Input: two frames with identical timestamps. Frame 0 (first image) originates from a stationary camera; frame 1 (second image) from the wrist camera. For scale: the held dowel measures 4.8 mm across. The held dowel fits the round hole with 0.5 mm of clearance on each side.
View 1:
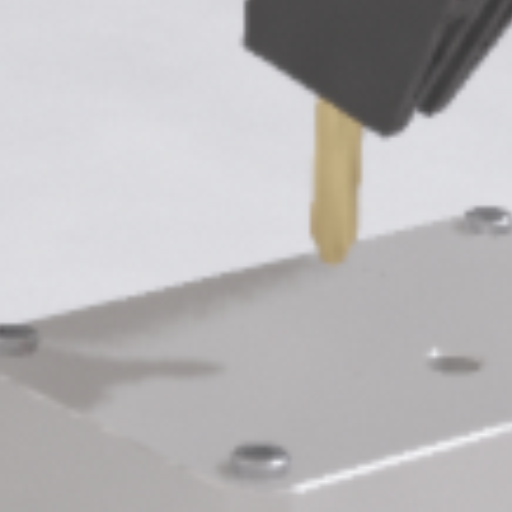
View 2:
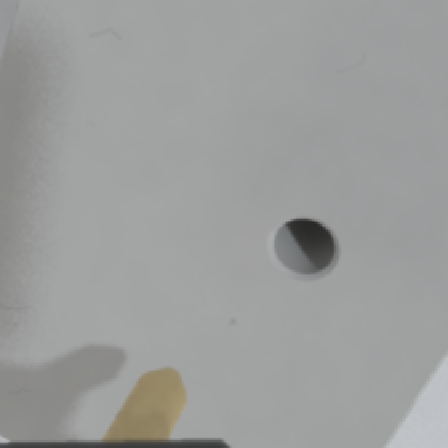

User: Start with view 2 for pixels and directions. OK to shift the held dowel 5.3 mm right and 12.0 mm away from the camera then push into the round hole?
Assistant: No. That move goes the wrong way. Move the held dowel 5.3 mm right and 12.0 mm towards the camera. Then guide it straight in.
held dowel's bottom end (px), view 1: (332, 261)
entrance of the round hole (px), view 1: (452, 361)
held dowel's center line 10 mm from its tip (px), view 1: (337, 165)
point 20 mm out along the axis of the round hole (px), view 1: (462, 173)
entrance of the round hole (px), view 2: (303, 248)
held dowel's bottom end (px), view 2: (170, 377)
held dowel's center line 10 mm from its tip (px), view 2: (135, 439)
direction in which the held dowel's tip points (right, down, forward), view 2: [0.36, -0.40, 0.84]
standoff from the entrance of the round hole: 11.5 mm
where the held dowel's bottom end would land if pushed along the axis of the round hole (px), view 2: (204, 318)
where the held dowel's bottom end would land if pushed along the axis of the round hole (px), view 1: (328, 369)
